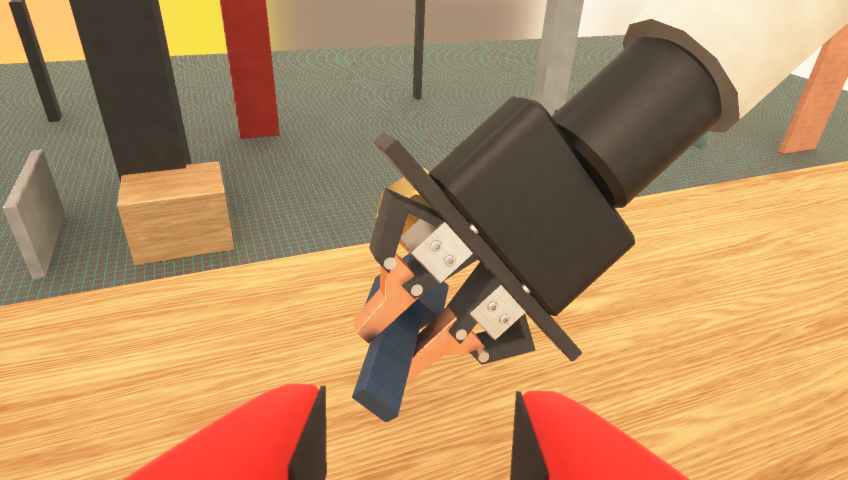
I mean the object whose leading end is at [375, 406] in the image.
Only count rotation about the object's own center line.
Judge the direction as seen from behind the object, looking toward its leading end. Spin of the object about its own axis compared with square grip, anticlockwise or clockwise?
Clockwise
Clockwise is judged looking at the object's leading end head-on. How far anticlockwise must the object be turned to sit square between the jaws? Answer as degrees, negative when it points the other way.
-6
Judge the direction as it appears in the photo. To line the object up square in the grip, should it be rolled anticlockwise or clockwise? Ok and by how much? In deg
Clockwise, 6 deg
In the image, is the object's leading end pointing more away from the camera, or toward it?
Toward
